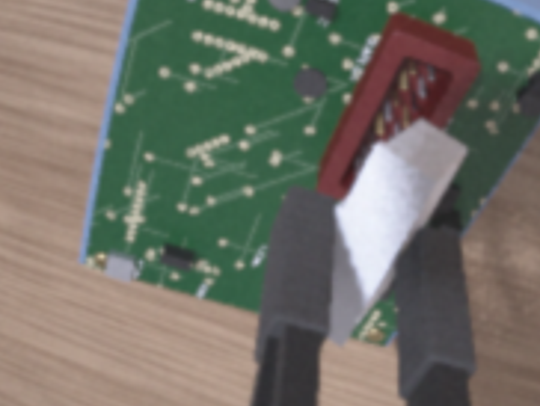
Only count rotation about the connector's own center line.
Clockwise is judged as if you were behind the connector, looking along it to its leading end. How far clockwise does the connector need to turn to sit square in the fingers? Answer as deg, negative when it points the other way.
-2
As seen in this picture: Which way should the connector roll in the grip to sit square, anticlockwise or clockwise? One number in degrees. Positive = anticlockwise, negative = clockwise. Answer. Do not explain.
2
